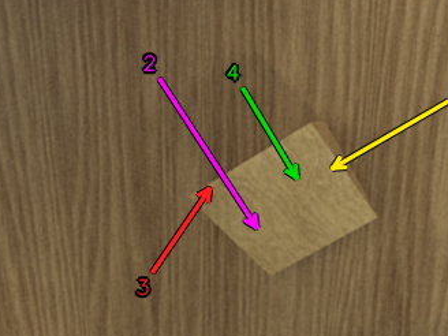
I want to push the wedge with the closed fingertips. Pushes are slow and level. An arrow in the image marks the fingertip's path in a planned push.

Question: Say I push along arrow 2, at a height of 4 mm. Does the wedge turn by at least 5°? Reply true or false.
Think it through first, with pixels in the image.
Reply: The push goes from [160, 79] to [256, 226].
In the image, it goes mostly down.
The center of mass is at [284, 192].
The push's line passes left of the center of mass.
Pushing down, left of the center of mass, turns it counterclockwise.
Answer: true
